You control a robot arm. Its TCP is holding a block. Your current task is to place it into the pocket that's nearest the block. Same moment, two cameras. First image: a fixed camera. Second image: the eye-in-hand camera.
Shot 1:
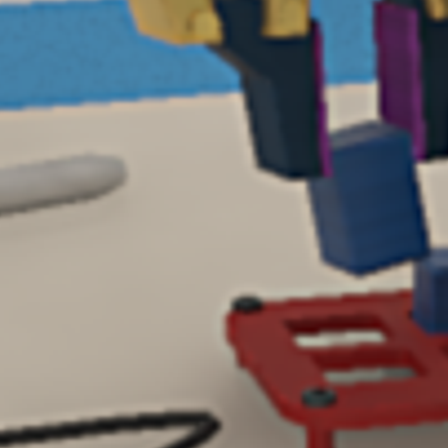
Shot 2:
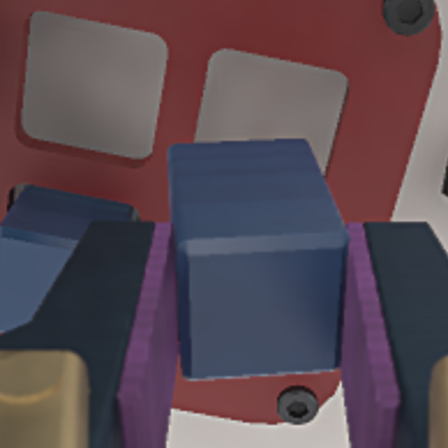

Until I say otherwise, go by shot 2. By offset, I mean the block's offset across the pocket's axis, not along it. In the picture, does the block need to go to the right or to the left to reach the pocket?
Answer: It needs to go to the right.
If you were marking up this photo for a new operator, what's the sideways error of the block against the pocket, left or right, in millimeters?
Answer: Left, 3.0 mm
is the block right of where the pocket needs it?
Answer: no
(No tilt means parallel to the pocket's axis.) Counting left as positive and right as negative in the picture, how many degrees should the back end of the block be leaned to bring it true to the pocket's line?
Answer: 8°
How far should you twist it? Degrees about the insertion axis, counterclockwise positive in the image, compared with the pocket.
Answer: -11
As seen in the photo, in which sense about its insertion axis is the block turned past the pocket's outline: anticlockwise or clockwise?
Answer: anticlockwise
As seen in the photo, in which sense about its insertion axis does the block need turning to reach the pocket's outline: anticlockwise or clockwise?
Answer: clockwise
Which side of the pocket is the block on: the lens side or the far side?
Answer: the far side
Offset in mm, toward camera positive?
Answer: -2.8 mm
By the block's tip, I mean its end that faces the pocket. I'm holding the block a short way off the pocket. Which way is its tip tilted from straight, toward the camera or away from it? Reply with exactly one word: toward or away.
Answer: toward
